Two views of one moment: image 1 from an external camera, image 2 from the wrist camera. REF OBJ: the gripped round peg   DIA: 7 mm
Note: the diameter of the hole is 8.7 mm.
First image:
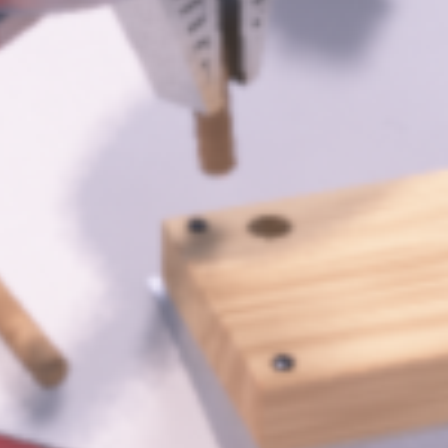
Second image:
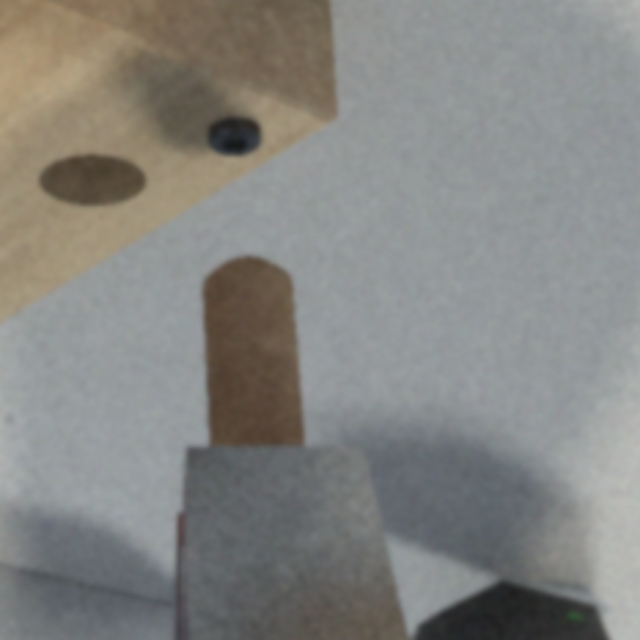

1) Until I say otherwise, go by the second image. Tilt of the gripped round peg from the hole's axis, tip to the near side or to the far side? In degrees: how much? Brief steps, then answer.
If it were straight, the gripped round peg would be seen about 65° from end-on
It's seen about 59° from end-on
Its back end leans 65 - 59 = 6° to the near side, so its tip points to the far side
Answer: far side, 6 degrees
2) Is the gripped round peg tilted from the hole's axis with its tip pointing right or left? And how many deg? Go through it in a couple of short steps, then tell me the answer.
Tip at (246, 271)
10 mm back along its center line: (253, 385)
If it were straight, that would be at (250, 391)
The difference has a component of 1.9 px right
At about 13.4 px/mm, that's 1.9 / 13.4 = 0.1 mm
Its back end leans asin(0.1 / 10) = 1° that way, so its tip points left
Answer: left, 1 degree
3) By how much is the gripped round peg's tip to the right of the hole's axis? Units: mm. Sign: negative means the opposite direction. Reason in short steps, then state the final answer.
Tip at (246, 271), hole at (92, 181)
Gap along the axis ≈ 7.8 mm
Pushed straight in, it lands at (243, 183)
Its miss has a component of 150.6 px right
Scale that way ≈ 12.57 px/mm
Offset = 150.6 / 12.57 = 12.0 mm
Answer: 12.0
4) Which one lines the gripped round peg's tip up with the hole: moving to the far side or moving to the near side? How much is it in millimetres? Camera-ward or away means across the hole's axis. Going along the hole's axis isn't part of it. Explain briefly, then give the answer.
The second image: tip at (246, 271), hole at (92, 181)
The first image: tip at (218, 171), hole at (269, 226)
Let g be the gap along the axis, d the offset away from the second image's camera, and s the offset to the right in the second image
s ≈ 12.0 mm
In the second image it looks 7.0 mm out along the axis: 0.88 g + 0.48 d - 0.02 s = 7.0
In the first image it looks -9.5 mm across the axis (right is positive): 0.56 d - 0.83 s = -9.5
Solving: g = 7.8 mm, d = 0.8 mm
Answer: near side, 0.8 mm
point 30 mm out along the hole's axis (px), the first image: (269, 84)
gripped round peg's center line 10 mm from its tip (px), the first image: (213, 126)
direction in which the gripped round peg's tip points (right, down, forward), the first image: [0.11, 0.82, 0.56]
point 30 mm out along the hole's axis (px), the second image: (90, 547)
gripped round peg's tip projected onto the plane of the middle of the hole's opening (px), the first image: (219, 206)
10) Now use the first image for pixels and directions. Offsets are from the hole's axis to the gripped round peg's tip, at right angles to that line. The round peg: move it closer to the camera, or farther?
Closer
